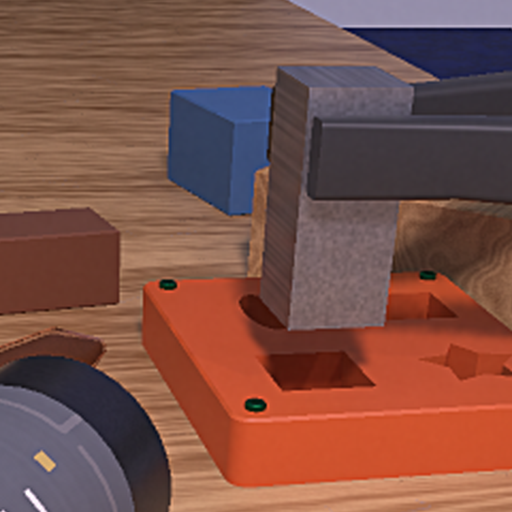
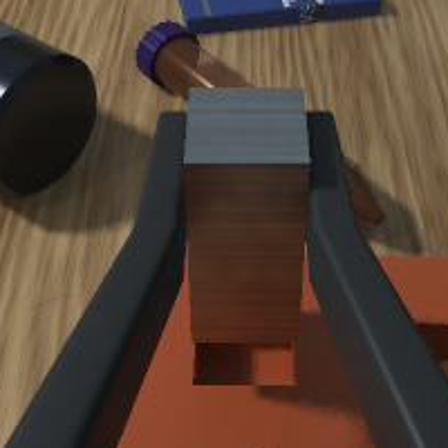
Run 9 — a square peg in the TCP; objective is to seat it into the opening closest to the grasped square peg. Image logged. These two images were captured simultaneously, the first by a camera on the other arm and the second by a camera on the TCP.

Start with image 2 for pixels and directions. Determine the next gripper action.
It's lined up and straight, so slide it straight in.
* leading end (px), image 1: (320, 311)
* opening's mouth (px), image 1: (314, 370)
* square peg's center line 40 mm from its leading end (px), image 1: (341, 98)
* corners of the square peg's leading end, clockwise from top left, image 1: (259, 297), (350, 294), (383, 326), (288, 330)
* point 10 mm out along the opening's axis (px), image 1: (319, 323)
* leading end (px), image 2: (245, 300)
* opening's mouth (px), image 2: (245, 341)
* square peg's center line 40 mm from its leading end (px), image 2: (246, 141)
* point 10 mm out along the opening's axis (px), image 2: (245, 308)
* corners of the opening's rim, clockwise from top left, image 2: (197, 302), (293, 302), (297, 384), (192, 384)
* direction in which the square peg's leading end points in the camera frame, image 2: [-0.01, 0.81, 0.59]
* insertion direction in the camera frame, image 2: [0.00, 0.81, 0.59]
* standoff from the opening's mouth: 12.4 mm
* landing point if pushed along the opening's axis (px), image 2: (245, 341)
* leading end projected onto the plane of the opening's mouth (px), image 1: (314, 370)
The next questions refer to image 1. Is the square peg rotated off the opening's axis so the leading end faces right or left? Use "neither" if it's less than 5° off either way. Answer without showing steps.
neither
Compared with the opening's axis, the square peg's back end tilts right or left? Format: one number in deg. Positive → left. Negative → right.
0
